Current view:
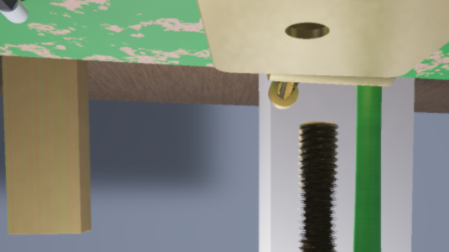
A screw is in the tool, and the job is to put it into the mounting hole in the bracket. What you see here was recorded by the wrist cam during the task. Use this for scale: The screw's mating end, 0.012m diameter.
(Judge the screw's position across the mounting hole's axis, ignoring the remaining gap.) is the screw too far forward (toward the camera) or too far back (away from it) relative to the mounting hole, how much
too far forward, 2.9 mm
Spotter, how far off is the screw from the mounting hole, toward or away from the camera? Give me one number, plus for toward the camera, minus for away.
+2.9 mm
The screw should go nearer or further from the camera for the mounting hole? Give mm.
Further, 2.9 mm.
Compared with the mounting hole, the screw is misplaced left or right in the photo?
Right
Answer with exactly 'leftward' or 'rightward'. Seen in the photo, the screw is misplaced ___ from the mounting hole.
rightward
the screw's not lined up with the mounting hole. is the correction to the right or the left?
to the left
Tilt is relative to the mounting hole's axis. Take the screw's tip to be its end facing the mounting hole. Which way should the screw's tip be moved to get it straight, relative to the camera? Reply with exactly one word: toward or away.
toward
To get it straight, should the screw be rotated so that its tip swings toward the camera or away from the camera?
Toward the camera
